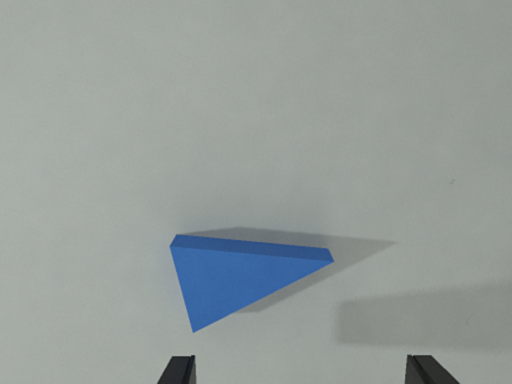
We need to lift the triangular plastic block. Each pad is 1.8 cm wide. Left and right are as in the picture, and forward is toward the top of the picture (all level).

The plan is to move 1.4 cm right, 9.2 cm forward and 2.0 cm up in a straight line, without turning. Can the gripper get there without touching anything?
Yes.
